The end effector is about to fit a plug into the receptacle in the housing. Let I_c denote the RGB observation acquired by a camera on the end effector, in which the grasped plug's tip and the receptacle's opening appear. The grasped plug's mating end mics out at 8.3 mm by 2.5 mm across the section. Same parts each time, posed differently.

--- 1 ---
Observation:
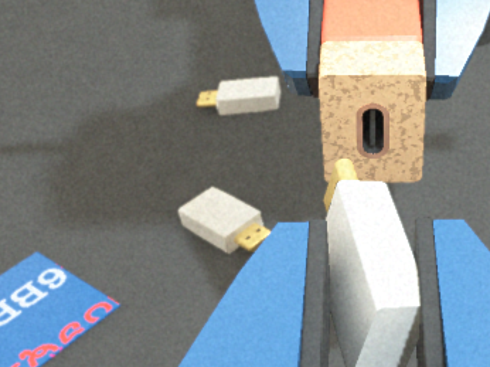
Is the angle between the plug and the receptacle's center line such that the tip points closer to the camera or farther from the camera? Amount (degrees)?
Farther, 3°

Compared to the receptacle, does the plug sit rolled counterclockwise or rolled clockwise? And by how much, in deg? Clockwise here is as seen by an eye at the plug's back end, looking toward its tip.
Clockwise, 16°

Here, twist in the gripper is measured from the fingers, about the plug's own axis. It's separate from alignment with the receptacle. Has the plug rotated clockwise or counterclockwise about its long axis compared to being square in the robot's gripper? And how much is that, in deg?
Clockwise, 16°

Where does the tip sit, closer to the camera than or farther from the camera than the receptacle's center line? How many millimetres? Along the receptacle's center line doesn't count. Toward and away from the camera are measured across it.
Closer, 1.3 mm

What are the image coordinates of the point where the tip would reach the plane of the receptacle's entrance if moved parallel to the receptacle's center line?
[339, 124]

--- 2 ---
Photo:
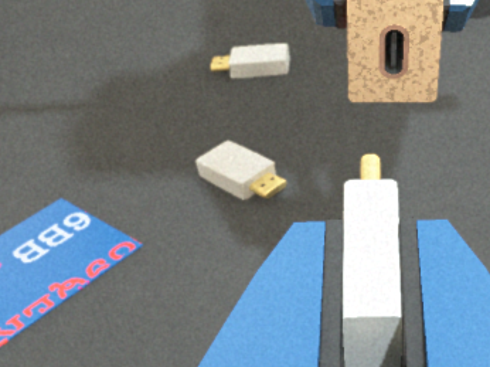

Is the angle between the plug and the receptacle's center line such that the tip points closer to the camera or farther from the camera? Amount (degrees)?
0°

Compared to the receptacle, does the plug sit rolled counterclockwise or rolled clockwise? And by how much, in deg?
Counterclockwise, 1°

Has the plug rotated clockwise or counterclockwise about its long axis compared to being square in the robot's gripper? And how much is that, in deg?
0°

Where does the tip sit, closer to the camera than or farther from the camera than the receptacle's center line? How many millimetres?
Closer, 0.8 mm

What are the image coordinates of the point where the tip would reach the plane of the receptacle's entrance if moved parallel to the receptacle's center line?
[368, 49]

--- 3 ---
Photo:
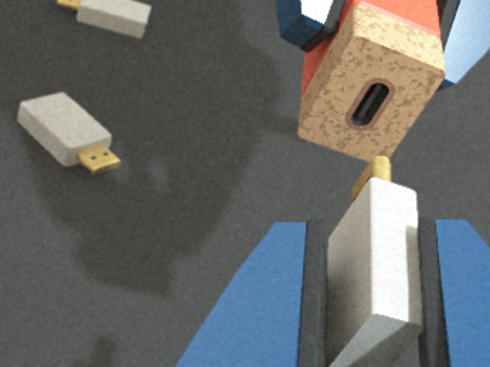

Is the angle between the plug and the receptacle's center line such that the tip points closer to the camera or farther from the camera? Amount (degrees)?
0°

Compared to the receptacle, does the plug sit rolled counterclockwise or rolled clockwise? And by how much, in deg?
0°

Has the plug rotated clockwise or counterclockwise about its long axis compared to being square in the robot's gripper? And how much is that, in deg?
Clockwise, 27°

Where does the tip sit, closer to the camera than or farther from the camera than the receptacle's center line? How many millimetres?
Farther, 0.1 mm

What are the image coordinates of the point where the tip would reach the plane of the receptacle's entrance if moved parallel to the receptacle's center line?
[369, 105]

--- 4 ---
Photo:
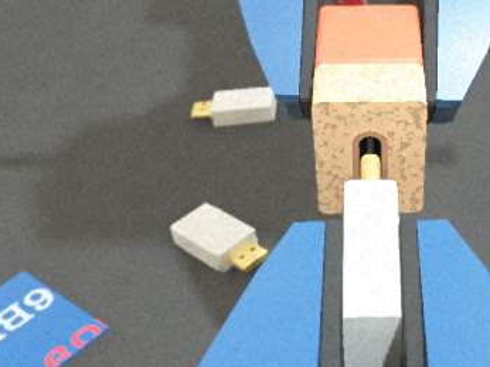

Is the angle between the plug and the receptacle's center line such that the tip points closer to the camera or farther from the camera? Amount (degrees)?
0°

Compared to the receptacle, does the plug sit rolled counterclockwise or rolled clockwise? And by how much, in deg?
0°

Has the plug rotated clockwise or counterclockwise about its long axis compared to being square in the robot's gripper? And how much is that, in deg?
0°

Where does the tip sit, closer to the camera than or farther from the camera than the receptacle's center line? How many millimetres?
0.0 mm

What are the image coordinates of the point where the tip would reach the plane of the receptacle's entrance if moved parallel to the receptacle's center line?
[370, 160]
